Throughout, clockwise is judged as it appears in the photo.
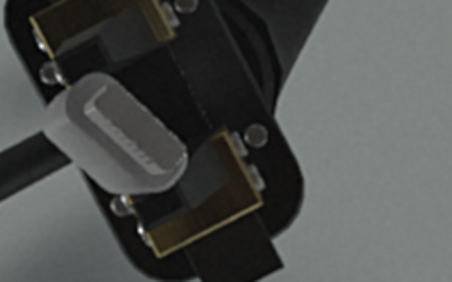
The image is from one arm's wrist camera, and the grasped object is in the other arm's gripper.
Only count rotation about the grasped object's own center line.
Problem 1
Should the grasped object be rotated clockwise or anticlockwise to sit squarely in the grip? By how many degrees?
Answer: clockwise, 19.5 degrees
